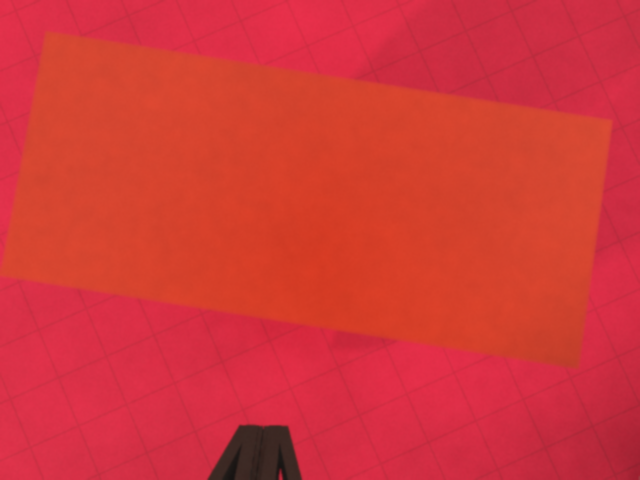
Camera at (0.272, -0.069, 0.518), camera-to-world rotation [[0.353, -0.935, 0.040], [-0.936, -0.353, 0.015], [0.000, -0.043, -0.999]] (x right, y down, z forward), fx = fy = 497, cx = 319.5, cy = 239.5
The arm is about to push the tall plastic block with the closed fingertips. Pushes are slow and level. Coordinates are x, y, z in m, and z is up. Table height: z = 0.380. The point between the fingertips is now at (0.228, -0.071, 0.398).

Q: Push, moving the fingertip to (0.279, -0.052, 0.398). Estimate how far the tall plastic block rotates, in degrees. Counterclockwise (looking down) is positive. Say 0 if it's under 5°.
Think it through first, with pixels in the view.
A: The push goes from (264, 436) to (265, 209).
In the view, it goes mostly up.
The center of mass is at (314, 231). Projected to the push's height, it's at (316, 239).
The push's line passes left of the center of mass.
Pushing up, left of the center of mass, turns it clockwise.
Answer: -39
